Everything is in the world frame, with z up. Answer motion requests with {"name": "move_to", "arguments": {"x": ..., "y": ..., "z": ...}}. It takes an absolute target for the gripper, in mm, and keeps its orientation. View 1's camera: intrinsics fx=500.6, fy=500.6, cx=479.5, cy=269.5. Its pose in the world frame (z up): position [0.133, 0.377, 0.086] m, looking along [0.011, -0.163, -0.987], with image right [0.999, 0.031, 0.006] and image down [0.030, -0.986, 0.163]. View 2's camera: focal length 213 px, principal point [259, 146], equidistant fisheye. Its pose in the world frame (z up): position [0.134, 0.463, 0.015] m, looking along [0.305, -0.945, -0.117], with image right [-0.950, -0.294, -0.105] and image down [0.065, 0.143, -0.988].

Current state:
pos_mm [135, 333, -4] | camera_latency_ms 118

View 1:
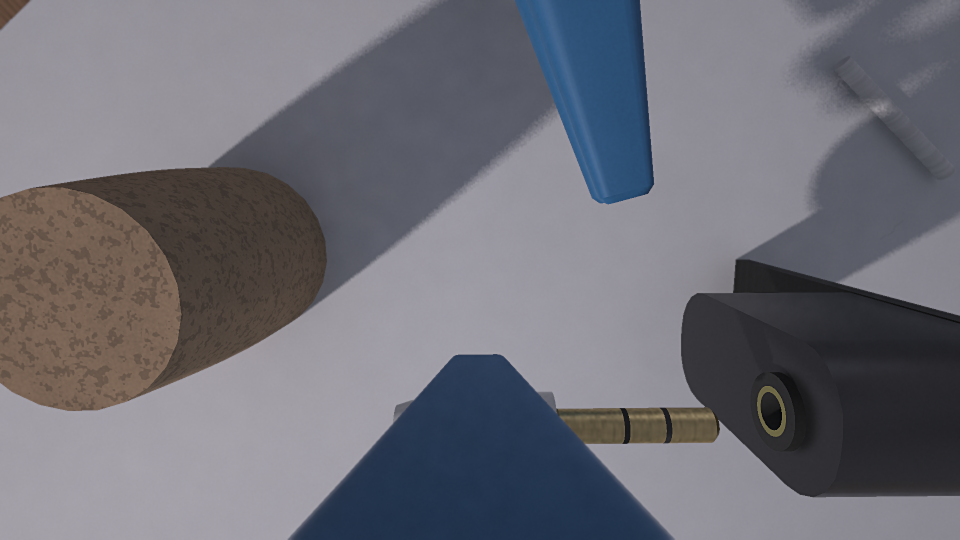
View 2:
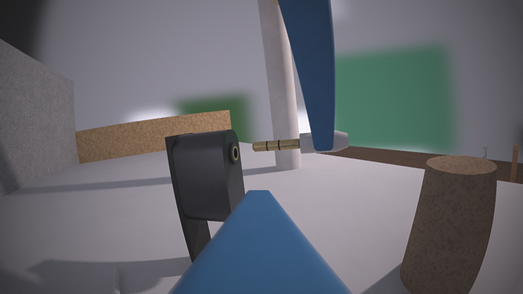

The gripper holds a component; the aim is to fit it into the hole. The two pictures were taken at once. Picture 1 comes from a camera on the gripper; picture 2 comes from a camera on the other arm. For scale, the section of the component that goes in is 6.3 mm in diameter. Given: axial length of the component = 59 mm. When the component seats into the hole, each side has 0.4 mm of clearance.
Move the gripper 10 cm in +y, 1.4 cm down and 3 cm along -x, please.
{"name": "move_to", "arguments": {"x": 105, "y": 433, "z": -18}}
